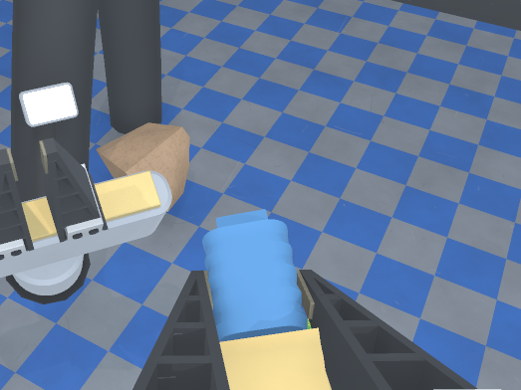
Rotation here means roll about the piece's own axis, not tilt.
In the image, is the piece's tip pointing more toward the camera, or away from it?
Away
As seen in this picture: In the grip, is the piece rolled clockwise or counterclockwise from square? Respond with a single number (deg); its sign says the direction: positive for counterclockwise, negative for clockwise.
+13.1
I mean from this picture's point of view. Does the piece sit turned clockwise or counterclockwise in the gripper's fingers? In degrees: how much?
Counterclockwise, 13.1°
